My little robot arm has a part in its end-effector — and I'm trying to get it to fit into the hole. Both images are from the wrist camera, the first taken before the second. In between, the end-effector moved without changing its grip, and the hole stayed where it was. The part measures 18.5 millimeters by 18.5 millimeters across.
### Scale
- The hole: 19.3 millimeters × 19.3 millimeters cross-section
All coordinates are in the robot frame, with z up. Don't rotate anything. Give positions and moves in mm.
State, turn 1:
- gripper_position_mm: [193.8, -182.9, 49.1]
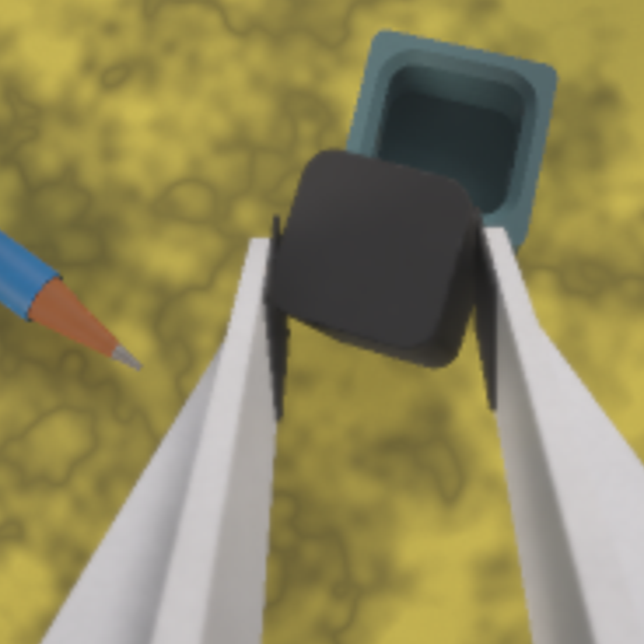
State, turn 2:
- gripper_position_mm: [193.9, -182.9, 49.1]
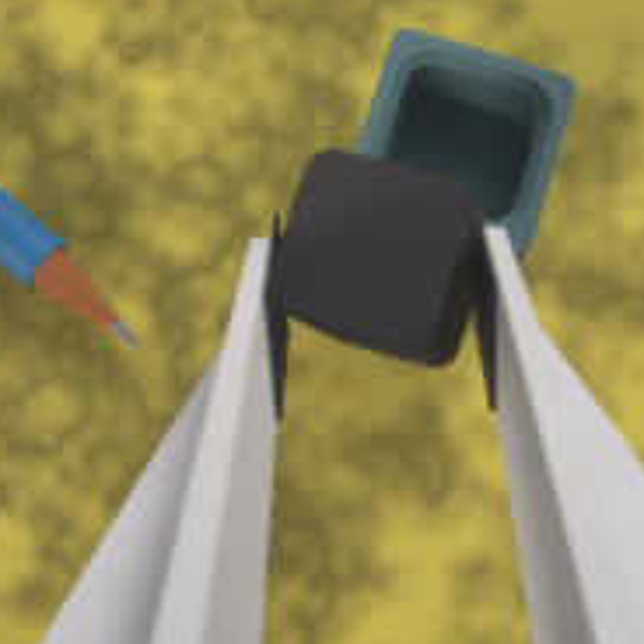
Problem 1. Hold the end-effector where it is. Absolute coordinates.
[193.9, -182.9, 49.1]

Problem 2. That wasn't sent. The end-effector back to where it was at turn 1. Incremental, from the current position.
[-0.1, 0.0, 0.0]
